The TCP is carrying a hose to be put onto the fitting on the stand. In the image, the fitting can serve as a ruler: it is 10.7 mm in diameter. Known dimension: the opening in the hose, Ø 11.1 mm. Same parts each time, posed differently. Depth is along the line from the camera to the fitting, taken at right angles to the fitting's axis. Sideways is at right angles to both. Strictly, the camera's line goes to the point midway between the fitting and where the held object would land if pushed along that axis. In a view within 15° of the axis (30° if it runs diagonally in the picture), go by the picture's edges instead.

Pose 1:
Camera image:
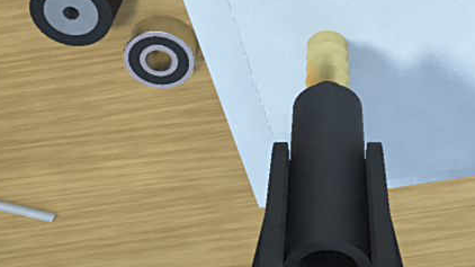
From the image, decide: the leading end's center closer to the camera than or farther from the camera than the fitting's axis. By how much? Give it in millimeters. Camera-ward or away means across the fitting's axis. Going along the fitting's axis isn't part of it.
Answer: 0 mm
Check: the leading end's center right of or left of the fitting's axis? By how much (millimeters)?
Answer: 0 mm
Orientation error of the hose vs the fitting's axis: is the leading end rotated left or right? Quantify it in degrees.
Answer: 0 degrees
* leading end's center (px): [327, 109]

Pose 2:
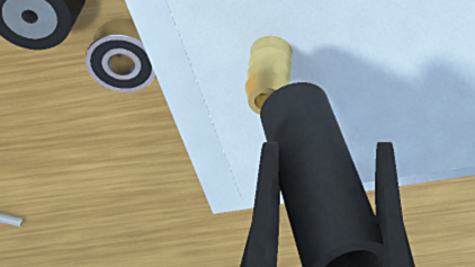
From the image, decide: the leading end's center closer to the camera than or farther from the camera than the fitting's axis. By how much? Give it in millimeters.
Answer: closer, 1 mm
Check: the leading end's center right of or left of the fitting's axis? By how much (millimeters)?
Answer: right, 6 mm
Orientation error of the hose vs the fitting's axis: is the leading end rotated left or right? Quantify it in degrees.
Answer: left, 16 degrees
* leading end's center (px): [294, 108]

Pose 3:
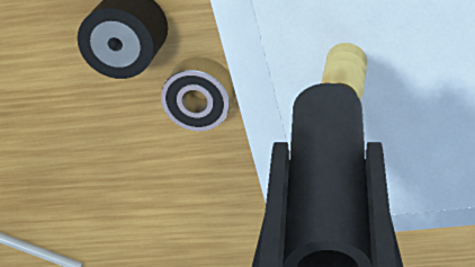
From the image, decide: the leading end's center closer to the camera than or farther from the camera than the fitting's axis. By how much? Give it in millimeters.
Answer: closer, 1 mm
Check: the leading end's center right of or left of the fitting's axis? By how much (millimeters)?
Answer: left, 2 mm
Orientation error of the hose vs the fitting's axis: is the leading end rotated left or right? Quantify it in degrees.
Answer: left, 7 degrees
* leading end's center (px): [327, 109]

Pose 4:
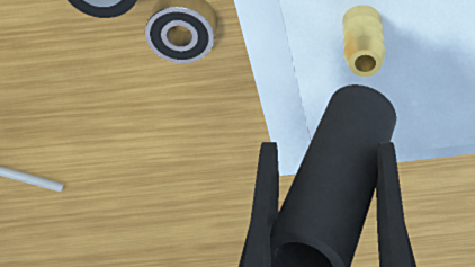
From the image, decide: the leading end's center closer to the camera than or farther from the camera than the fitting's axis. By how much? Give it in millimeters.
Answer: closer, 1 mm
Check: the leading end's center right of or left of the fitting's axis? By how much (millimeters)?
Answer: left, 1 mm
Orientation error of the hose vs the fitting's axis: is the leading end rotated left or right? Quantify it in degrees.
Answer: right, 17 degrees
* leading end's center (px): [362, 112]

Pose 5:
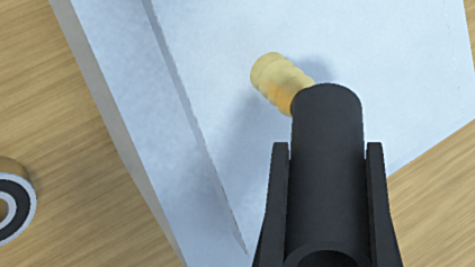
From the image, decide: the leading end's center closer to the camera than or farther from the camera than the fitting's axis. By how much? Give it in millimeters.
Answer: farther, 2 mm
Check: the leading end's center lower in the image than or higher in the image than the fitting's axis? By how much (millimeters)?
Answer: higher, 2 mm
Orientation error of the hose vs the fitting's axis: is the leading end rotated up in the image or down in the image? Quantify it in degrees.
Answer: up, 31 degrees
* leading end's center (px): [327, 109]

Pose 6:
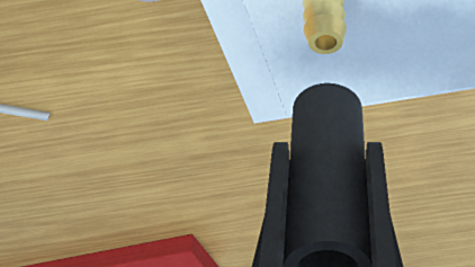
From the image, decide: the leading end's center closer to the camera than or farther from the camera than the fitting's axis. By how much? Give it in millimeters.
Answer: farther, 4 mm
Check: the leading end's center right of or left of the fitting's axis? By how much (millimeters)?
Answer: left, 1 mm
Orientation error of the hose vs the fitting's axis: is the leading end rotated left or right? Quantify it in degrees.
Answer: right, 2 degrees
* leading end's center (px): [327, 109]

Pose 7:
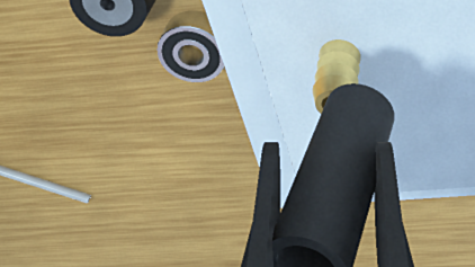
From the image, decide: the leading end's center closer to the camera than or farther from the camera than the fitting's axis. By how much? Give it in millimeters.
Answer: closer, 3 mm
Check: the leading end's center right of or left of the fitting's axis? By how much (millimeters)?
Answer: right, 6 mm
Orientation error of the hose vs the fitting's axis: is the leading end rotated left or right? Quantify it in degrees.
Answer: right, 10 degrees
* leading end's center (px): [360, 110]
